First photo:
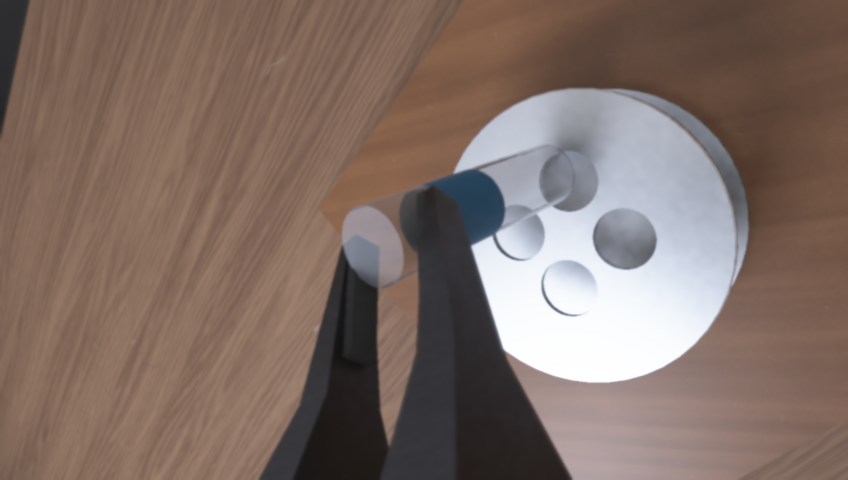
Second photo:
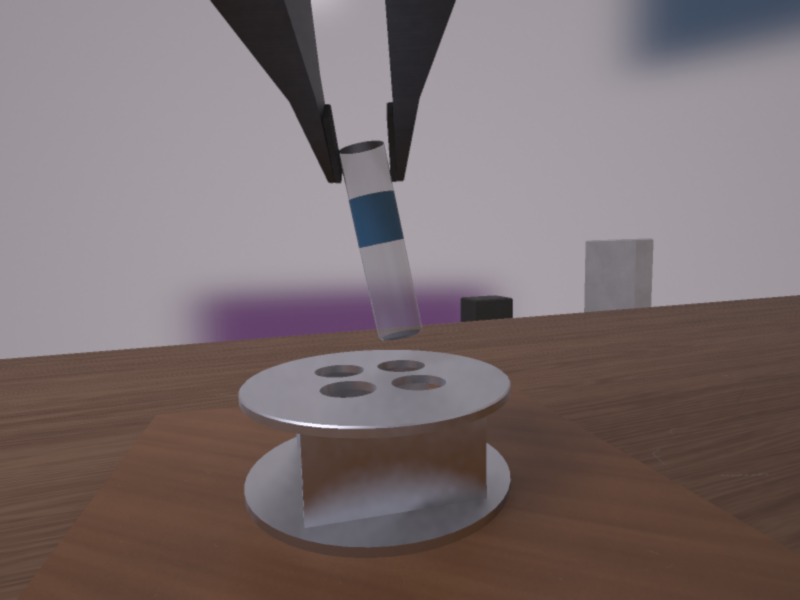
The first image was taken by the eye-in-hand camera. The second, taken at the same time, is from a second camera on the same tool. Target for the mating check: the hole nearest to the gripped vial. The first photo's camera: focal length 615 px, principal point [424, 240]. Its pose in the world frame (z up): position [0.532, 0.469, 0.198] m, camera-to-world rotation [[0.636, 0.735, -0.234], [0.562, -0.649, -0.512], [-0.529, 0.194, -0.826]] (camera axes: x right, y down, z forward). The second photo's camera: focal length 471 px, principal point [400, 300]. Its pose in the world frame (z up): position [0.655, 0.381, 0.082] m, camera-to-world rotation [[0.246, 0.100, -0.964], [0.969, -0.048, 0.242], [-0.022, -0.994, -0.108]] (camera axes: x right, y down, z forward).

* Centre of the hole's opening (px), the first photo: [568, 181]
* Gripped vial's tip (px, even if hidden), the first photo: [548, 173]
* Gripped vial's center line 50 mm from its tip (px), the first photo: [417, 228]
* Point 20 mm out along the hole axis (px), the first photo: [539, 191]
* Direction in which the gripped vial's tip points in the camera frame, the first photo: [0.64, -0.28, 0.71]
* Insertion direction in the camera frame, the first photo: [0.53, -0.19, 0.83]
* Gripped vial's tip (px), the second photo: [401, 334]
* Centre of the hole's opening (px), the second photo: [401, 365]
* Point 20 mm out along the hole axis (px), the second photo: [399, 305]
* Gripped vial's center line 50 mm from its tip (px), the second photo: [369, 186]
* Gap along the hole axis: 10 mm
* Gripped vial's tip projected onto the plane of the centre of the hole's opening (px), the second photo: [401, 363]
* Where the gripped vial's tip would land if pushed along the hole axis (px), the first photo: [561, 169]
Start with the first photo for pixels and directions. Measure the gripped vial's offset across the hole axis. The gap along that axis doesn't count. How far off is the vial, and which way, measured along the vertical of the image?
3 mm toward the top
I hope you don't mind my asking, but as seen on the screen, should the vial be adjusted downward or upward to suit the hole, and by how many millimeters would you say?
Downward, 3 mm
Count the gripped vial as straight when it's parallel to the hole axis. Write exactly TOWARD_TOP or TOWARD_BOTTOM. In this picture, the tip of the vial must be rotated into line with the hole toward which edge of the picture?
TOWARD_BOTTOM
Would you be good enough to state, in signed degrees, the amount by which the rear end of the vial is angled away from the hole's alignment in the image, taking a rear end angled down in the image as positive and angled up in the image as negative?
+3°
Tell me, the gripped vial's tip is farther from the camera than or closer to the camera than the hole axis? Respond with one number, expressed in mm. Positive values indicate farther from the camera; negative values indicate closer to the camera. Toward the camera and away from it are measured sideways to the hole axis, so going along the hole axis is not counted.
1
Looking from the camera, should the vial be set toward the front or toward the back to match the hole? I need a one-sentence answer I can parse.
It should be set toward the front.
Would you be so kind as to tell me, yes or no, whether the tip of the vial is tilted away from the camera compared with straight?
No
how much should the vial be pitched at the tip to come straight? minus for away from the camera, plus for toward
-10°
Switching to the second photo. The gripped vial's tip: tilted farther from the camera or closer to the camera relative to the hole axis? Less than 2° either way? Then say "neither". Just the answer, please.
neither
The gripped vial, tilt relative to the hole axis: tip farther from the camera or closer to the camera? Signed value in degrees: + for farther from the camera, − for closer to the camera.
1
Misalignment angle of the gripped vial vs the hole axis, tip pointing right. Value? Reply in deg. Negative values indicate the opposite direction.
11
